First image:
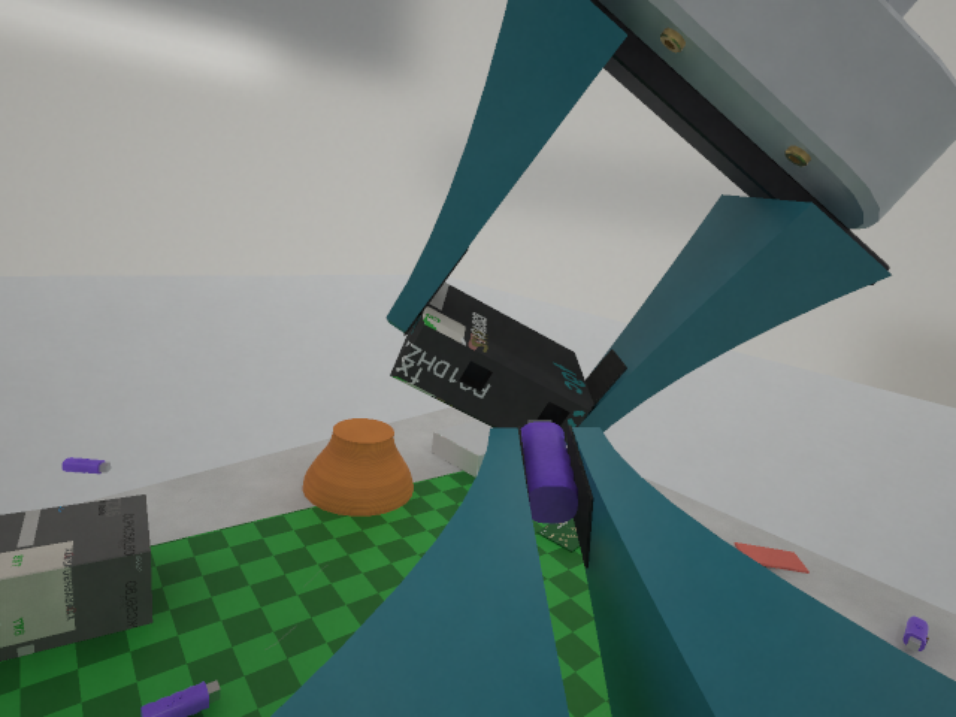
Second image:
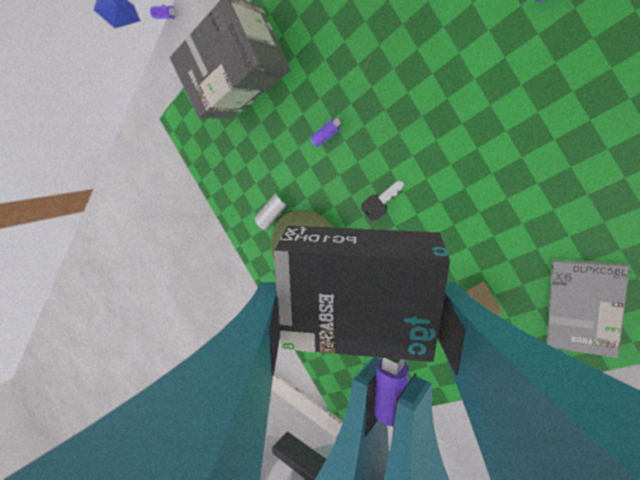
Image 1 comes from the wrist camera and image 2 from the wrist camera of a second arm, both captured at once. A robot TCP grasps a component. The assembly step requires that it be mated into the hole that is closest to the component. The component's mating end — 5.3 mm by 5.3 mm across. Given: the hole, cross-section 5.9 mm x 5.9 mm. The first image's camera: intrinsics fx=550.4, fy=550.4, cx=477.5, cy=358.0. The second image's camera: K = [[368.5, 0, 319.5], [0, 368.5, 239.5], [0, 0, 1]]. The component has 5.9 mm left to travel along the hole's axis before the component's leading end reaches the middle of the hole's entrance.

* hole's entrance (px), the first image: [553, 416]
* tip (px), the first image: [539, 429]
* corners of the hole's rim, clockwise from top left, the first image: [549, 401], [570, 412], [557, 431], [536, 420]
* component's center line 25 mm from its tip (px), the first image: [550, 495]
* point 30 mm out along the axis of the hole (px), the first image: [568, 491]
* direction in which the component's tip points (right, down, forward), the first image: [0.02, -0.38, 0.92]
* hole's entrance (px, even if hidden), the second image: [406, 347]
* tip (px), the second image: [393, 356]
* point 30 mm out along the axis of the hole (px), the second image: [398, 412]
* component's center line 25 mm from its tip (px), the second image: [389, 409]
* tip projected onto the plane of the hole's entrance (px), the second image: [395, 342]
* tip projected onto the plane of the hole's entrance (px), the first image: [537, 416]
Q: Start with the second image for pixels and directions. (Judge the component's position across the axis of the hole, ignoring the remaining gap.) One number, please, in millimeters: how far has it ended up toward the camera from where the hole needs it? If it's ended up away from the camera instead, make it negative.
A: -1.5 mm
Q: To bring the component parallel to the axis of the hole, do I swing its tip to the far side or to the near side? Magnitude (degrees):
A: 0 deg
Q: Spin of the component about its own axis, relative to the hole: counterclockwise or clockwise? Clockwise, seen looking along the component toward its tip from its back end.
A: counterclockwise
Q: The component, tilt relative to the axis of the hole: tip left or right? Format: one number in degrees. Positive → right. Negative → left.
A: -1
